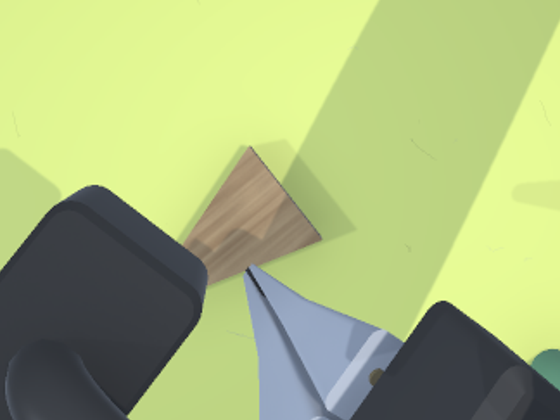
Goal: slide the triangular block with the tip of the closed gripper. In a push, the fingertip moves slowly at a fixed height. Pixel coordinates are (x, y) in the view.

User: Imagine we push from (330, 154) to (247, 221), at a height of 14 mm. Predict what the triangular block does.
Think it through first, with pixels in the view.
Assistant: In the view, it goes mostly left.
The center of mass is at (237, 230).
The push's line passes through the center of mass.
Pushing left, through the center of mass, slides it with almost no turn.
Answer: It slides along with almost no turn.
